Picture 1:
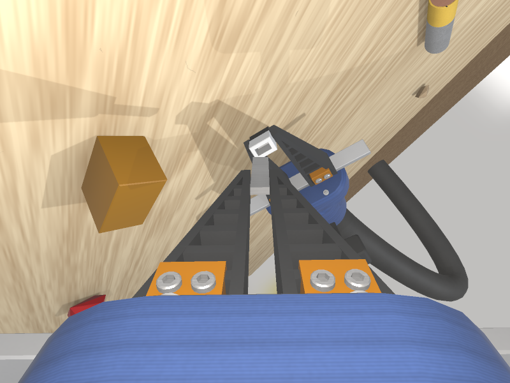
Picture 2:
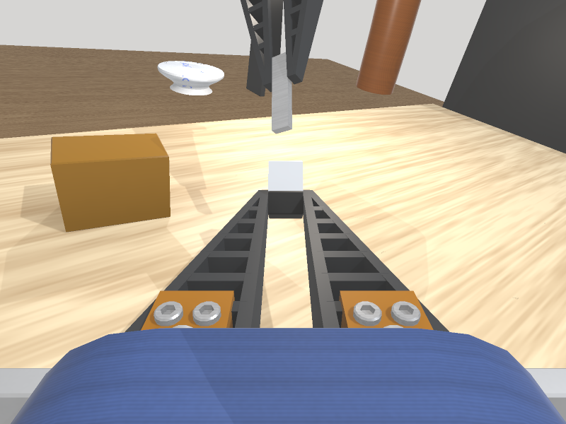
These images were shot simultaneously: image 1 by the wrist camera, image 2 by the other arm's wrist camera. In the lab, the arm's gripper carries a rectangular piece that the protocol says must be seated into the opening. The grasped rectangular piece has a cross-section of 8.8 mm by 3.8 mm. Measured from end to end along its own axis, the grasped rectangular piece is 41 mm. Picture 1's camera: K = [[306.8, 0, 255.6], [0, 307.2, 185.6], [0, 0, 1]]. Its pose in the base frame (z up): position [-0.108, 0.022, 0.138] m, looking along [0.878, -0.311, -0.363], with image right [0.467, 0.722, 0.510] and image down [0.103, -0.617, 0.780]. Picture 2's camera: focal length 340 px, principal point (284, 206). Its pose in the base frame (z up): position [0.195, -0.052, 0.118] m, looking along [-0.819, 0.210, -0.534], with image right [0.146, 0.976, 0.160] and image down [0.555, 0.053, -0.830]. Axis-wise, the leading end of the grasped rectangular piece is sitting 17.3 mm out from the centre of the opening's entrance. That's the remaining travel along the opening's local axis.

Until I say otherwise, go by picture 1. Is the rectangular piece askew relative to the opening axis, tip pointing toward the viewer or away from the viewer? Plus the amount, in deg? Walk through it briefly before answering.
If it were straight, the rectangular piece would be seen about 22° from end-on
It's seen about 20° from end-on
Its tail end leans 22 - 20 = 2° toward the viewer, so its tip points away from the viewer
Answer: 2° away
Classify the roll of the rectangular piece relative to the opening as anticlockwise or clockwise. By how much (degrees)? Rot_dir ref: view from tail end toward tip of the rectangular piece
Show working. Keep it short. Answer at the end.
Across its tip, its midline runs from (253, 160) to (268, 160)
Matched to the opening, that would run from (254, 163) to (267, 156)
So it's rolled about 30° clockwise
Answer: 30° clockwise
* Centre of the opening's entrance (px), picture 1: (263, 149)
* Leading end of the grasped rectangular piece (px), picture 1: (260, 160)
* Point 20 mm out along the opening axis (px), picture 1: (263, 161)
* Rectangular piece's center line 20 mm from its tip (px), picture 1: (260, 173)
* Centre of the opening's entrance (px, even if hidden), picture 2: (285, 164)
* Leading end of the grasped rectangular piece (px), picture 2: (281, 130)
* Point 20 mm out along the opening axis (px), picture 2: (285, 124)
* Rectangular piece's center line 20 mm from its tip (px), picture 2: (281, 92)
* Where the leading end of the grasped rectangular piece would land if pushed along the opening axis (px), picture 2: (281, 165)
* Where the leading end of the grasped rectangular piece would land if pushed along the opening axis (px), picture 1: (260, 149)
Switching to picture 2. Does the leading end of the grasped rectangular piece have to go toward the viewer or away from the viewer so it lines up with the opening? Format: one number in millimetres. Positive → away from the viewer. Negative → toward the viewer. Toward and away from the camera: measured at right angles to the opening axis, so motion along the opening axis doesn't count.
-0.6
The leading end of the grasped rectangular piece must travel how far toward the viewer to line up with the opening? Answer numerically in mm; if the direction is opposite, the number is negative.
0.6
